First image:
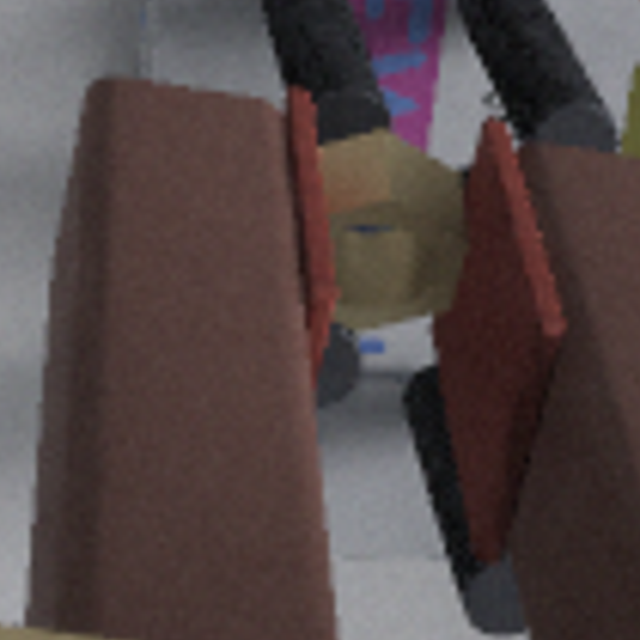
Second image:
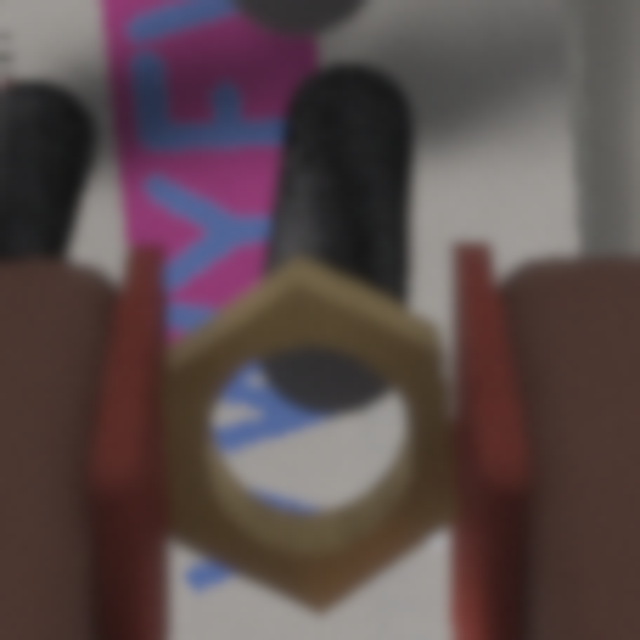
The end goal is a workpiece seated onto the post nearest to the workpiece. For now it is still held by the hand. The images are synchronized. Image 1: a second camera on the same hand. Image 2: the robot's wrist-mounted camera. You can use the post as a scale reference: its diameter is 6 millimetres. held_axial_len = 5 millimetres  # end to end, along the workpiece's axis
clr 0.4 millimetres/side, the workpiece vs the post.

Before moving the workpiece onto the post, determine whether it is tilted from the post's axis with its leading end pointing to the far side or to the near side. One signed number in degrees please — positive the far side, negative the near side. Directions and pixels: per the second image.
19
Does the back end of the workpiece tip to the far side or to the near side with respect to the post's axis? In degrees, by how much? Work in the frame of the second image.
19° to the near side
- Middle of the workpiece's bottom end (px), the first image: [368, 192]
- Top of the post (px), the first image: [347, 135]
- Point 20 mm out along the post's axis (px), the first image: [414, 348]
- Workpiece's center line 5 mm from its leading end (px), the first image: [373, 266]
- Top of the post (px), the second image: [330, 351]
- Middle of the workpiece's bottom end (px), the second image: [309, 411]
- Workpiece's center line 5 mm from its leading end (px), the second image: [309, 448]
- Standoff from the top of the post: 0.0051 m
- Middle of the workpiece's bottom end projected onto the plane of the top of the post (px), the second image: [316, 336]
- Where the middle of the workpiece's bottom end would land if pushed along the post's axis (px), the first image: [353, 145]
